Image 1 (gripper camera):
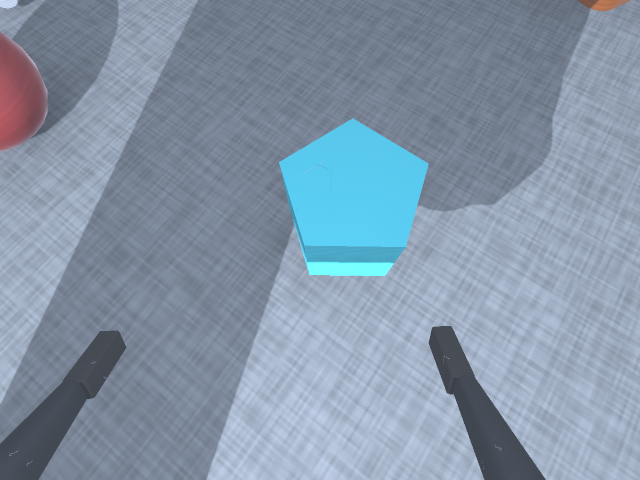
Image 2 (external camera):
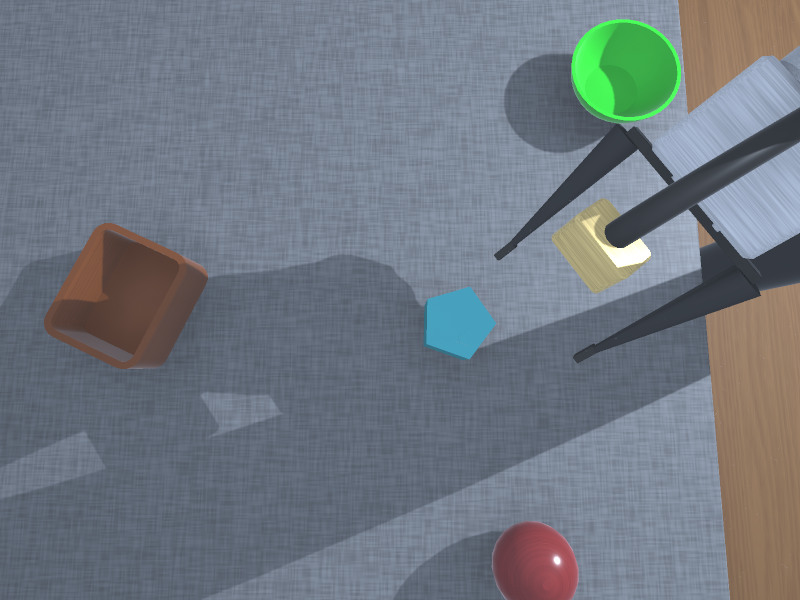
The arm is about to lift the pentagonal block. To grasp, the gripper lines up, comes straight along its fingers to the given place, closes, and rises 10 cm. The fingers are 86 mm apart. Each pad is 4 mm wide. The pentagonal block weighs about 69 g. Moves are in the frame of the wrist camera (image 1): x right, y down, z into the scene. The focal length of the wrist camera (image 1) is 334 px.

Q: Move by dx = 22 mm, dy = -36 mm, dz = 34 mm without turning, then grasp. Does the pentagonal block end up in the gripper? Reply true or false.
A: true

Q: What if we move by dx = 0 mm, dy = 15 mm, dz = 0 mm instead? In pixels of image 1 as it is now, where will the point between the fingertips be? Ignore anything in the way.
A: (276, 391)

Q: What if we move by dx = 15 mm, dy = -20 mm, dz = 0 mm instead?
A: (328, 264)
